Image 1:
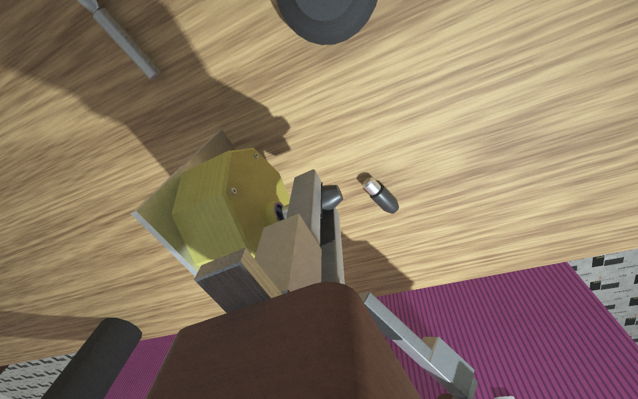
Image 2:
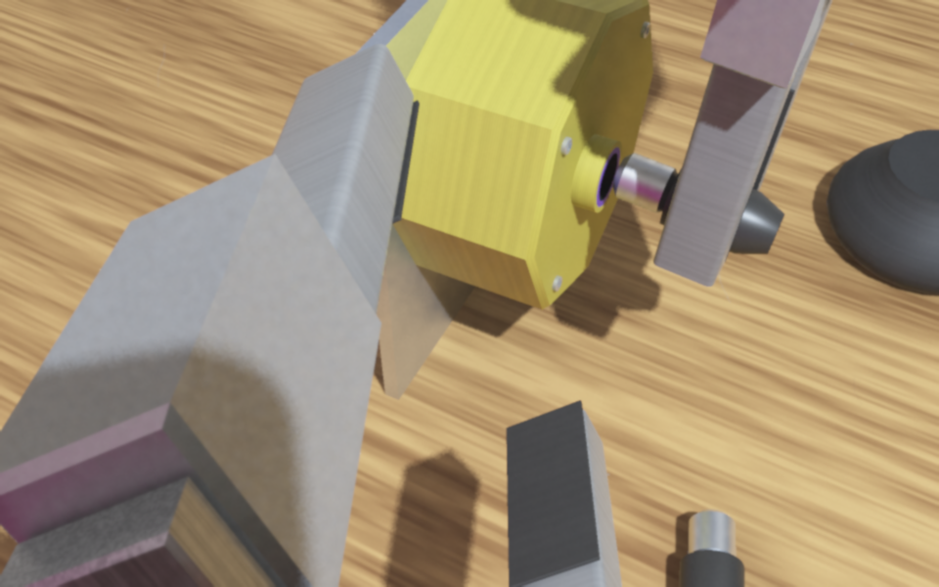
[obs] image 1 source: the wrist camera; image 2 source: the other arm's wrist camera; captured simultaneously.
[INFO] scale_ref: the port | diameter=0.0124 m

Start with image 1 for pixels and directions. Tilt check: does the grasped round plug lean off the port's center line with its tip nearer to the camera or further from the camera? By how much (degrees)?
Nearer, 5°
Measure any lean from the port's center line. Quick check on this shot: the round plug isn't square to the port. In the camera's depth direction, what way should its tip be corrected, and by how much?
Away from the camera, 5°
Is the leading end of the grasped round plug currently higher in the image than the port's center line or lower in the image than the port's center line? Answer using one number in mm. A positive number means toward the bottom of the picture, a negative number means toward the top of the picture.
2
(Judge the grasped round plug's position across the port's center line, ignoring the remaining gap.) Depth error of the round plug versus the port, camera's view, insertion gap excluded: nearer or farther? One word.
nearer
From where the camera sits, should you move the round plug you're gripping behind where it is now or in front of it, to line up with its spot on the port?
Behind
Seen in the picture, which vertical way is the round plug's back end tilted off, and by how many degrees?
Up, 2°
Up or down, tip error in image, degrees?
Down 2°
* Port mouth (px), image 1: [281, 213]
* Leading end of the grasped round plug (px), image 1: [284, 215]
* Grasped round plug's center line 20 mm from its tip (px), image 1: [311, 204]
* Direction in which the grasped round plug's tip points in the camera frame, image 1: [-0.90, 0.37, 0.24]
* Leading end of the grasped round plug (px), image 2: [619, 172]
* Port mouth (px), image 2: [608, 177]
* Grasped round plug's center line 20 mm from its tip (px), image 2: [696, 202]
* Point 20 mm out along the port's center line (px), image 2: [685, 201]
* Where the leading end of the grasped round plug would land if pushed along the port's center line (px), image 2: [608, 169]
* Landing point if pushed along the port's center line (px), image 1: [280, 216]
